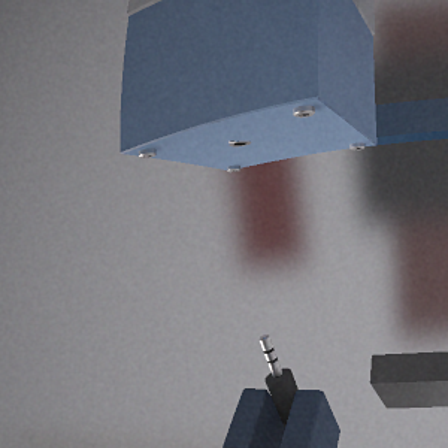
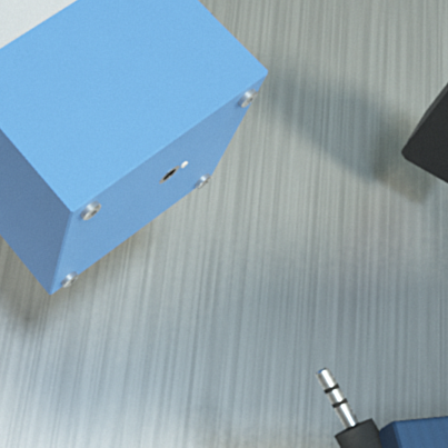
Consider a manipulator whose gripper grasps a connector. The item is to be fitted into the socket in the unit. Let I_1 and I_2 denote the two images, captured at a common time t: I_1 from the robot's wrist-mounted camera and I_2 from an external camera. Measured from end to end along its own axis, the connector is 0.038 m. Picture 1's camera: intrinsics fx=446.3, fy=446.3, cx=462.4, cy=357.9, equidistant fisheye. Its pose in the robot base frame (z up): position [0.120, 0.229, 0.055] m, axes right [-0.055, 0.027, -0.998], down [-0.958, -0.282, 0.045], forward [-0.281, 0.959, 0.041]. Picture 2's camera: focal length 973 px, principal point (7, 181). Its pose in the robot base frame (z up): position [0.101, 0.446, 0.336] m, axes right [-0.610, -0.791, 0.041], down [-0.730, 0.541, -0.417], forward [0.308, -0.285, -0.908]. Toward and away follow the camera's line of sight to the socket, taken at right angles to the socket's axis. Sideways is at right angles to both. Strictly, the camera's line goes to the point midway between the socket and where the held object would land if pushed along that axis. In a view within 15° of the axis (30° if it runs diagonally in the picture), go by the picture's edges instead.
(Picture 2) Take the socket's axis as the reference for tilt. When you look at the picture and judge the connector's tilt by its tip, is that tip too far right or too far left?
The tip is too far right.

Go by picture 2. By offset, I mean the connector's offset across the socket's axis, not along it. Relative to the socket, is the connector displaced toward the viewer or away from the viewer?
Toward the viewer

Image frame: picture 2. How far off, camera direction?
2.9 mm too close to the camera.
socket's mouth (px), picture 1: (240, 143)
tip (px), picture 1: (263, 336)
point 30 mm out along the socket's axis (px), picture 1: (246, 246)
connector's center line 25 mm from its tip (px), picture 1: (289, 404)
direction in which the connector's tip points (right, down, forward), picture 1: [-0.15, -0.87, -0.48]
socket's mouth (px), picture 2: (169, 174)
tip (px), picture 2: (320, 369)
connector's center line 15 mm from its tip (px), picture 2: (355, 431)
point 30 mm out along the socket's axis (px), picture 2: (252, 266)
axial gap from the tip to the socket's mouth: 57.5 mm
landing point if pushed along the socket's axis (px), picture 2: (154, 184)
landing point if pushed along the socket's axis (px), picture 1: (245, 146)
